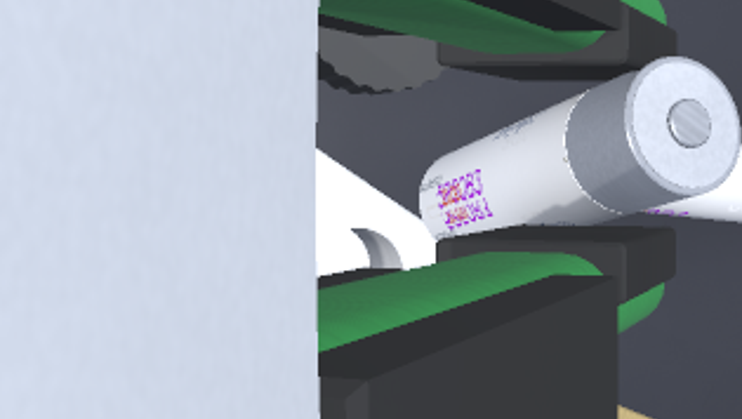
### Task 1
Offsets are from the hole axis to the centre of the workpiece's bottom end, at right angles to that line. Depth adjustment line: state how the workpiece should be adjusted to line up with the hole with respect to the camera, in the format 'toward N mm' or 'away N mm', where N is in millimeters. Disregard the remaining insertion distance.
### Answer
toward 3.3 mm
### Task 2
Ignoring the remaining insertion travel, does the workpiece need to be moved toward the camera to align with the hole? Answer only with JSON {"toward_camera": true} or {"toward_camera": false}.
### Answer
{"toward_camera": true}
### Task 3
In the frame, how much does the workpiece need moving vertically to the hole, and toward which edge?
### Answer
16.3 mm, toward the bottom edge
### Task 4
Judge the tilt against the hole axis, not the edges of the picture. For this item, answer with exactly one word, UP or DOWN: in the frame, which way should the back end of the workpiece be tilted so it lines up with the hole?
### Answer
DOWN
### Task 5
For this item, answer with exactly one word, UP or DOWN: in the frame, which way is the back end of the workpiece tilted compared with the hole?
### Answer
UP
